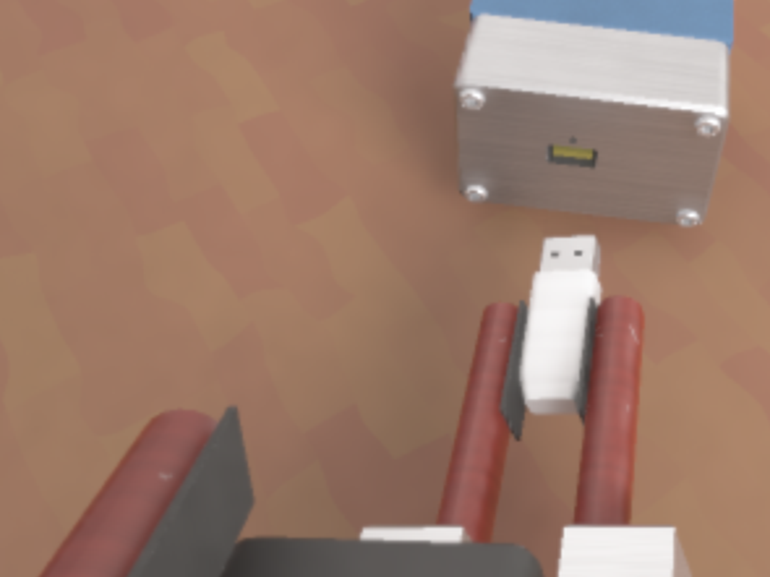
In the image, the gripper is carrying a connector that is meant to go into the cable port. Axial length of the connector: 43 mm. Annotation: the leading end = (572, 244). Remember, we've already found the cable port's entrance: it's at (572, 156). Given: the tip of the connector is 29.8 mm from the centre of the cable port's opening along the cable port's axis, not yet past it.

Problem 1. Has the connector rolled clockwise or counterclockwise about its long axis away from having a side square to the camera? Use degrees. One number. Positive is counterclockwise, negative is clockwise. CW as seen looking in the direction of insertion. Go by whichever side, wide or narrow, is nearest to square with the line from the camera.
18

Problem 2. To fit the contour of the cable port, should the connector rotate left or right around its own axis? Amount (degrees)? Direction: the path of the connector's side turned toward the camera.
right, 17 degrees

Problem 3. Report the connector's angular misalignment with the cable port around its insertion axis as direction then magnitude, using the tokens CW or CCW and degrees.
CCW 17

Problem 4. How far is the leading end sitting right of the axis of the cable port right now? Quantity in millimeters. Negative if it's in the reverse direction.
3

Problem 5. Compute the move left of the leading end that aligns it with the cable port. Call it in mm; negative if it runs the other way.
3
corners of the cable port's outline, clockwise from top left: (547, 144), (598, 150), (596, 168), (546, 162)
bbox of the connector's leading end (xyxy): [543, 235, 601, 253]
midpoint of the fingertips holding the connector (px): (563, 314)
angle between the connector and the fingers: 6 degrees
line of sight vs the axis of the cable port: 48 degrees
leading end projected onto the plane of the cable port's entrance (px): (584, 157)
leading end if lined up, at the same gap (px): (558, 243)
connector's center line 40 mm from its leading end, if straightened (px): (552, 389)
